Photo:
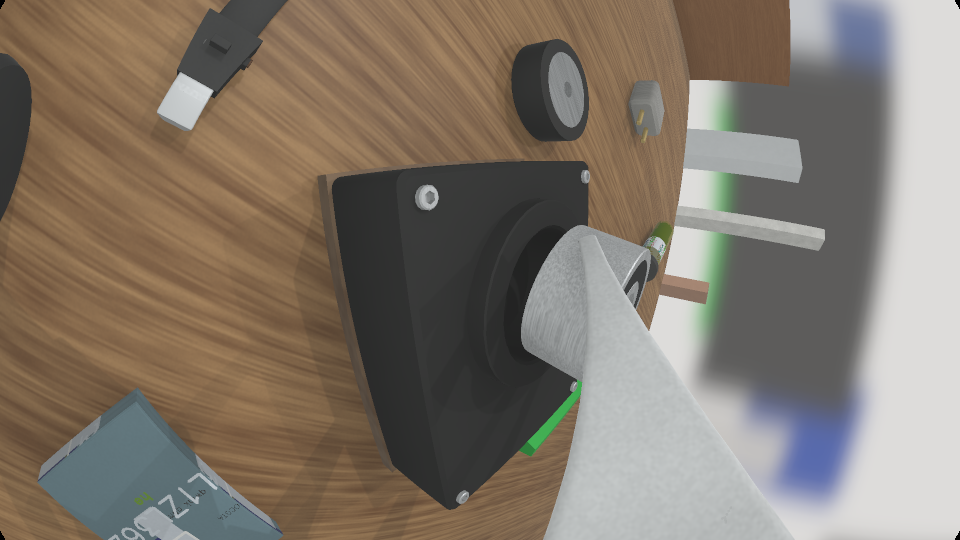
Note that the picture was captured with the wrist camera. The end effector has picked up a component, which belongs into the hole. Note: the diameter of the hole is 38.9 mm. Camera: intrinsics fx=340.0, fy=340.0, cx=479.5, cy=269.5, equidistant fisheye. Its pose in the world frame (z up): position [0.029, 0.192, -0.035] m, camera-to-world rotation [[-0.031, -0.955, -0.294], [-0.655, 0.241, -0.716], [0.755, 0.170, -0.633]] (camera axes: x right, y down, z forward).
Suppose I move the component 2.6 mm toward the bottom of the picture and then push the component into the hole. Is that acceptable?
No. Tilt the component's back end 11° toward the top of the picture and 5° to the near side, pivoting on its leading end. Then make that move, and push it straight in.

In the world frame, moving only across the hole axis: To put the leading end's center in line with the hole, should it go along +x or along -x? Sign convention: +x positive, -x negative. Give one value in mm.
-2.3

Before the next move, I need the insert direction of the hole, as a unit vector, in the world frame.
[0.00, 0.00, -1.00]

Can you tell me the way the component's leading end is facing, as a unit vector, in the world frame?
[0.21, 0.00, -0.98]

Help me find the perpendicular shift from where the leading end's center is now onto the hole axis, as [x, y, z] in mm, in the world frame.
[-2.3, 1.1, 0.0]

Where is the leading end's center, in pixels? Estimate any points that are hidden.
(561, 290)

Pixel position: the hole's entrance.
(546, 296)

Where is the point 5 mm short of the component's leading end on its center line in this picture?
(577, 298)

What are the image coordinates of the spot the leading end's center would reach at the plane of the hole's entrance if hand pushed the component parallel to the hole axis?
(549, 288)

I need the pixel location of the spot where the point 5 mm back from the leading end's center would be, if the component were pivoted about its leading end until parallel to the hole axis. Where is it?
(577, 294)
